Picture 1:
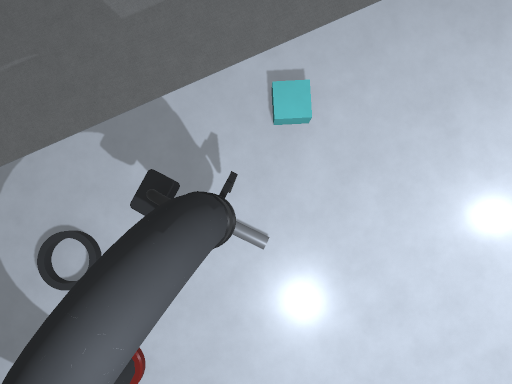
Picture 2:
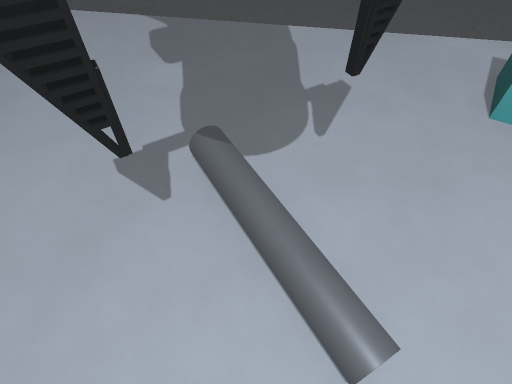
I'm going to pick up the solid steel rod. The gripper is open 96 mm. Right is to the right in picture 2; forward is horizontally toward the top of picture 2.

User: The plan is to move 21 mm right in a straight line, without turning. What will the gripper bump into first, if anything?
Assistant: Nothing
